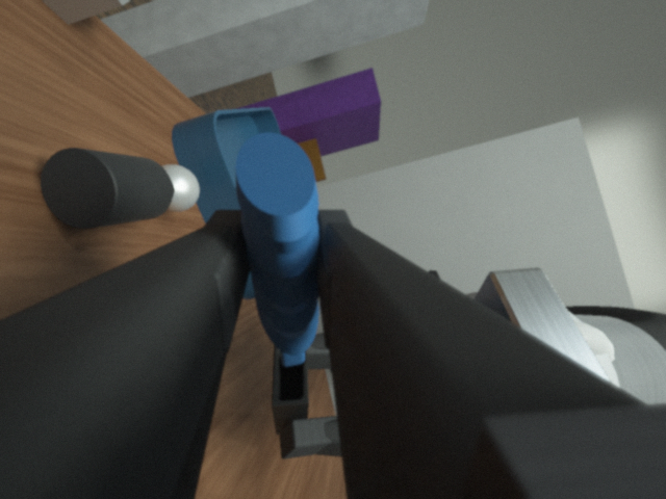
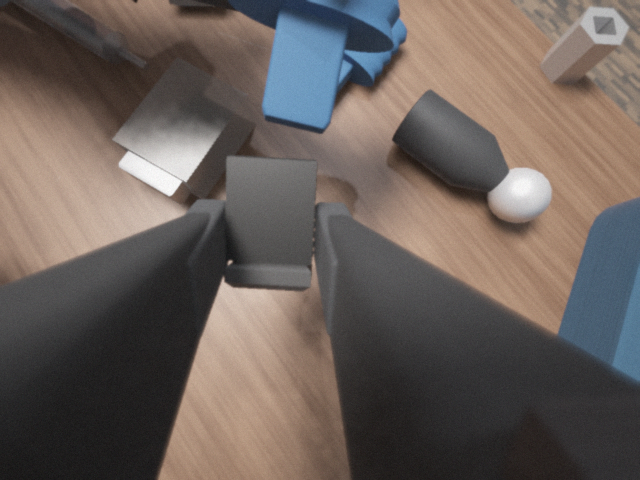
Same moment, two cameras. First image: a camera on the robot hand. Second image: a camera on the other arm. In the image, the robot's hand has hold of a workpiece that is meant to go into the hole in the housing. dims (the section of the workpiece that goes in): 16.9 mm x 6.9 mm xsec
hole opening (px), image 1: (290, 370)
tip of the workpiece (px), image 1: (290, 343)
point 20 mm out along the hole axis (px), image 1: (289, 339)
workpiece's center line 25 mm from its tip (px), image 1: (285, 286)
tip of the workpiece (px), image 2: (294, 124)
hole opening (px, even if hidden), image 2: (275, 160)
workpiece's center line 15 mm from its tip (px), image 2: (306, 63)
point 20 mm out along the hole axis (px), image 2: (278, 77)
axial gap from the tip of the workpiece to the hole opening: 8.9 mm
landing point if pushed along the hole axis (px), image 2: (293, 161)
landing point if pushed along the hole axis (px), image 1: (290, 356)
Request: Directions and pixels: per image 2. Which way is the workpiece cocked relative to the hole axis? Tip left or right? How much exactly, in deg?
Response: 8° left
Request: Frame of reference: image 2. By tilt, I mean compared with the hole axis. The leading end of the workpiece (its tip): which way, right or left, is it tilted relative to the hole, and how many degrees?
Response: Left, 8°
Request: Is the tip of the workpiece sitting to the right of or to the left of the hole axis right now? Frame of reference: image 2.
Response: right
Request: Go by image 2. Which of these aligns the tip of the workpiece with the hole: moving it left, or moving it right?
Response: left
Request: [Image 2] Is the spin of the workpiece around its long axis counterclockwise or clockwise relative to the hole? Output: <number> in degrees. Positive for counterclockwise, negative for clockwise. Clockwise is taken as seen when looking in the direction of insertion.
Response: 8
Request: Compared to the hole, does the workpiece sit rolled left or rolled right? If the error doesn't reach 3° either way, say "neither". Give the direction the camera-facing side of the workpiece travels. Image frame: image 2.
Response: right
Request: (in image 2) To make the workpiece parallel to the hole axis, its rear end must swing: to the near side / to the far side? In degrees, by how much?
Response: 1° to the near side
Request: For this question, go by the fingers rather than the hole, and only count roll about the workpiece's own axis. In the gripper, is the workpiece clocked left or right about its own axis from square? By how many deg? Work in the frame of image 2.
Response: 8° right
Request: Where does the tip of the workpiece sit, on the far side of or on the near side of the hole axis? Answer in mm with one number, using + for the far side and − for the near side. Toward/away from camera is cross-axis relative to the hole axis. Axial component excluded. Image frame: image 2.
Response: -0.7
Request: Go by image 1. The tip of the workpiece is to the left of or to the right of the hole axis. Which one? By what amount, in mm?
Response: 0.3 mm right
